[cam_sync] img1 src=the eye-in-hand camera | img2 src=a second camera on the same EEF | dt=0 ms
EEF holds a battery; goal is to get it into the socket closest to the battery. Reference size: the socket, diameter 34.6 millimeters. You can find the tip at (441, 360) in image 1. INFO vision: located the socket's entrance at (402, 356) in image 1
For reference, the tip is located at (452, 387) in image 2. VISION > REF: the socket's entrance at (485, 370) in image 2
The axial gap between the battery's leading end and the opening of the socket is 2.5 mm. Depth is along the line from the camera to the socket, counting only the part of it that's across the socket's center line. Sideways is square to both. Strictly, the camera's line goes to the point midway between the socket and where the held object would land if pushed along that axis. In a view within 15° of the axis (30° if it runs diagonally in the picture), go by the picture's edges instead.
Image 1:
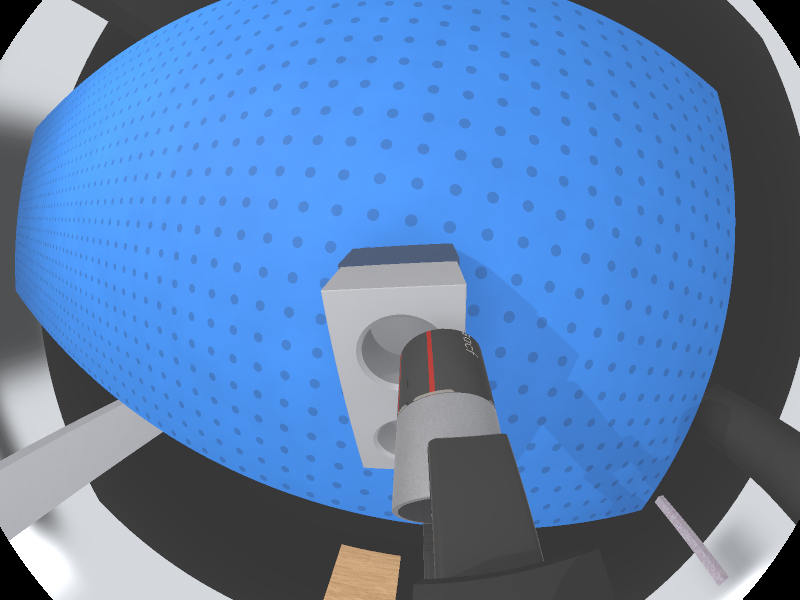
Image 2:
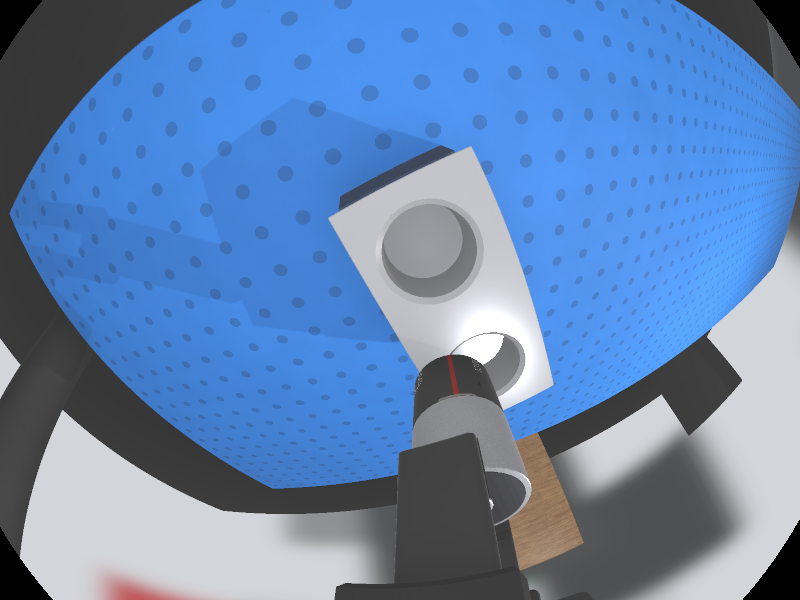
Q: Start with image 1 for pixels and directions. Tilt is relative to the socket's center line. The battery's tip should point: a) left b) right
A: b
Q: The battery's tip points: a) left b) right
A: a
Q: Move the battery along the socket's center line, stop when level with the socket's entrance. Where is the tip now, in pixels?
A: (440, 356)
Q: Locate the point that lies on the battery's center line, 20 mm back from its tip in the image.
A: (444, 399)
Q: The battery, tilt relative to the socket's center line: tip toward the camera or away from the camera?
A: toward
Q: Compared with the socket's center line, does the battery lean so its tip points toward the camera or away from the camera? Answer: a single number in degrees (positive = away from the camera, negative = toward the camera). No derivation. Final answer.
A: -8.7
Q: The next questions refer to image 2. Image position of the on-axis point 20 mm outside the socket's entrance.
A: (498, 400)
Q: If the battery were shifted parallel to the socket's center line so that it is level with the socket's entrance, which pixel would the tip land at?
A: (451, 384)
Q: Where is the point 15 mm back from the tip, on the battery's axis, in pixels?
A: (456, 408)
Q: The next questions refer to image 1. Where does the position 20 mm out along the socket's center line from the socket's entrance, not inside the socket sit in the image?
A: (398, 388)
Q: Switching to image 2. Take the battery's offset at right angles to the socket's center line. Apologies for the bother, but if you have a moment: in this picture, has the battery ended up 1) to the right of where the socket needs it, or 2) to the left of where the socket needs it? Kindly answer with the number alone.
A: 2
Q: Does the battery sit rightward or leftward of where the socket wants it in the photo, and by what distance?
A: Leftward, 16 mm
